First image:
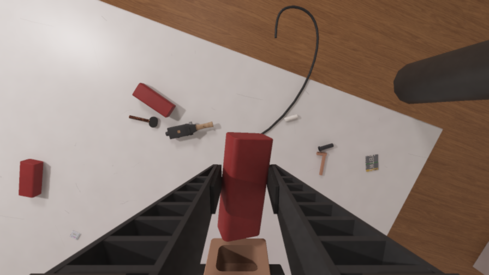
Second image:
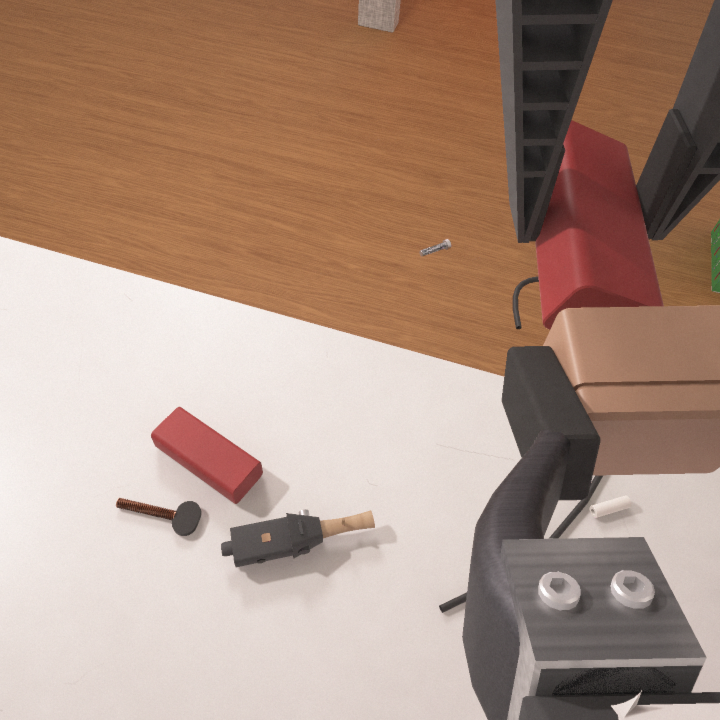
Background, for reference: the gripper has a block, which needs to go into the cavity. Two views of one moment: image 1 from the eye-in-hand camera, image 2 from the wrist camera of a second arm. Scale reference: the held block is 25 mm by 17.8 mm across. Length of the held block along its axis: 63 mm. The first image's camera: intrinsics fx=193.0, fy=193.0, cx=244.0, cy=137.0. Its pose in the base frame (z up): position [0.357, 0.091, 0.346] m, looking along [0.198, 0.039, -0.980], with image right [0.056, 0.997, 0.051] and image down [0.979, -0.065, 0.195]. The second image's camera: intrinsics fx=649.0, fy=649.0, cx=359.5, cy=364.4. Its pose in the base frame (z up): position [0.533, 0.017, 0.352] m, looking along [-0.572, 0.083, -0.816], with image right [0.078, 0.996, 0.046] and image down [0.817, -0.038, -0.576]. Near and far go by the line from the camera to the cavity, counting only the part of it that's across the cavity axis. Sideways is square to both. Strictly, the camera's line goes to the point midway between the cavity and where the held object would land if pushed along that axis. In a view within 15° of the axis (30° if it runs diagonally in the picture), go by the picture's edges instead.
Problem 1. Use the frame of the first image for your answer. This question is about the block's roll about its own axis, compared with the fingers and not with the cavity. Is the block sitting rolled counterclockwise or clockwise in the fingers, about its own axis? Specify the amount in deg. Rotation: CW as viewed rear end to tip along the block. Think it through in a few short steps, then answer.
Across its tip, its midline runs from (220, 232) to (254, 226)
Square in the fingers, that would run from (219, 227) to (256, 231)
So it's rolled about 22° counterclockwise
Answer: 22 degrees counterclockwise

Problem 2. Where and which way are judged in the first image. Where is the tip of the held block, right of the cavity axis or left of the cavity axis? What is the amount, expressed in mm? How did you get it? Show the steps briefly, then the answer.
Tip at (238, 229), cavity at (237, 257)
Gap along the axis ≈ 12.5 mm
Pushed straight in, it lands at (238, 245)
Its miss has a component of 0.7 px right
Scale that way ≈ 1.55 px/mm
Offset = 0.7 / 1.55 = 0.5 mm
Answer: 0.5 mm right

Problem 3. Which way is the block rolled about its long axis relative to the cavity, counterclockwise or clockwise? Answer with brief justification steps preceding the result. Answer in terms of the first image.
Across its tip, its midline runs from (220, 232) to (254, 226)
Matched to the cavity, that would run from (219, 228) to (256, 231)
So it's rolled about 22° counterclockwise
Answer: counterclockwise

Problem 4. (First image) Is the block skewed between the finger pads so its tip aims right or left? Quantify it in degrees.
6 degrees left

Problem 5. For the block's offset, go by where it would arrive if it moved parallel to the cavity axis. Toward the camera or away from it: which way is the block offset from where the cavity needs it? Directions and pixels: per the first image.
Away

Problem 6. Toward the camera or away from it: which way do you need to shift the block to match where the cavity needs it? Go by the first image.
Toward

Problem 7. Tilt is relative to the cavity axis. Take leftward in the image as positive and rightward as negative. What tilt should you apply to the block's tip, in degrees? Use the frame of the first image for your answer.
-6°

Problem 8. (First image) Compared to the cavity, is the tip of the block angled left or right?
Left.

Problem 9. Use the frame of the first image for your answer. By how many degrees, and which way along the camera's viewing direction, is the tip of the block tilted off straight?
5° toward the camera
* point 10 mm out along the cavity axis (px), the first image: (237, 244)
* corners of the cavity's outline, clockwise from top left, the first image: (219, 245), (257, 245), (259, 271), (214, 271)
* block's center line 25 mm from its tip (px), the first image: (242, 194)
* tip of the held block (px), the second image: (603, 321)
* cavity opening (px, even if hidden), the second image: (628, 346)
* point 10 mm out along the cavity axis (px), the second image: (618, 308)
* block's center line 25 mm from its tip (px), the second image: (591, 246)
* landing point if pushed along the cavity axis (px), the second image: (614, 367)

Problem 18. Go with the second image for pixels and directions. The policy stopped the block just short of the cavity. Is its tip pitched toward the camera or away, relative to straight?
Its tip is pitched toward the camera.

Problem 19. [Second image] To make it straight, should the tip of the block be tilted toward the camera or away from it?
The tip should be tilted 7° away from the camera.
